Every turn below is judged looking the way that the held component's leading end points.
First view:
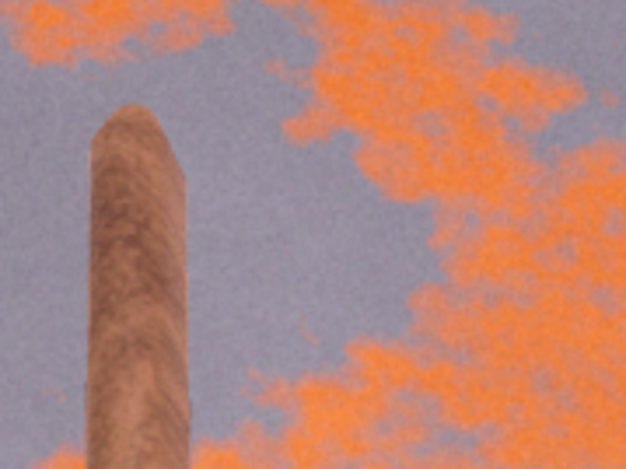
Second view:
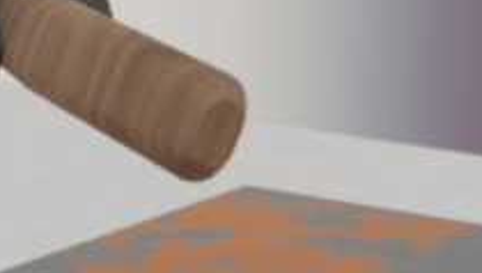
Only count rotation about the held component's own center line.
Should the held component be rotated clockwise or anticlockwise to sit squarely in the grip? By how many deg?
Clockwise, 20 degrees

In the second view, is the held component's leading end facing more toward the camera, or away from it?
Toward
